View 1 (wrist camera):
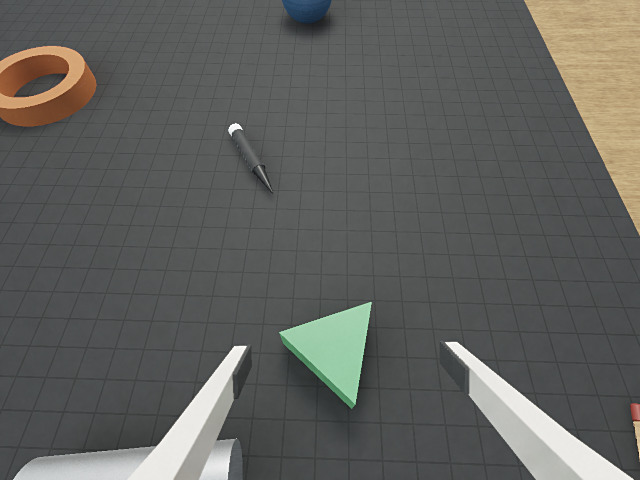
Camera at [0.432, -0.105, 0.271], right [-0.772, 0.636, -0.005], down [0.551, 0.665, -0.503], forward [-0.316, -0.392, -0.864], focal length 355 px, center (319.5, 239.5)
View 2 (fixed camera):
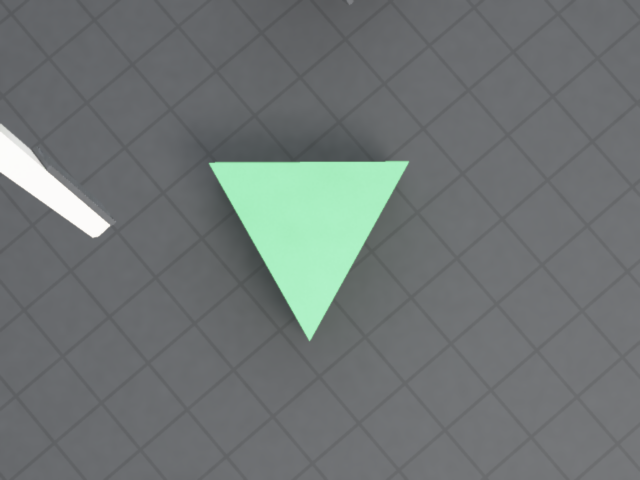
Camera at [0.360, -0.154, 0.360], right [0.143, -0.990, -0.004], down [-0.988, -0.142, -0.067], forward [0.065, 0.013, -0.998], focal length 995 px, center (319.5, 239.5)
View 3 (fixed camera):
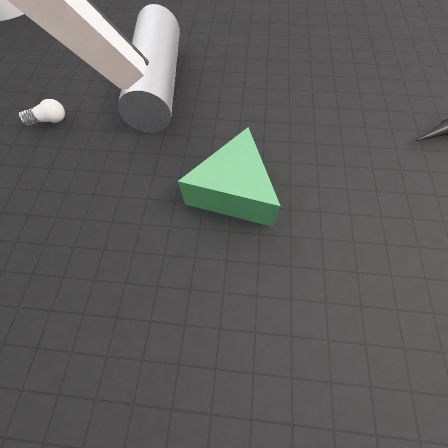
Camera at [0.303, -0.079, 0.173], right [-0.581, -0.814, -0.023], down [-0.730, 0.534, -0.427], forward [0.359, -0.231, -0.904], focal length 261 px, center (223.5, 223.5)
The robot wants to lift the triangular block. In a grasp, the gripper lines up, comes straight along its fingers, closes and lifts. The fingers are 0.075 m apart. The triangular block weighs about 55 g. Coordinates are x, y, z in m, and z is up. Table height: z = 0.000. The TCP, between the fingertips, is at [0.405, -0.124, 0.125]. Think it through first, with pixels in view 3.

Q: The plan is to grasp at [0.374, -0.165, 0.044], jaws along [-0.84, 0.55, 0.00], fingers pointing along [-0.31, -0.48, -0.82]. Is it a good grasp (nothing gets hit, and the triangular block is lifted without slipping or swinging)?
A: Open fingertips: [267, 111] and [283, 207]
Their height above the table: 0.044 m
Way in: clear.
Between the pads: nothing. They close 0.019 m to the side of it.
Answer: No.
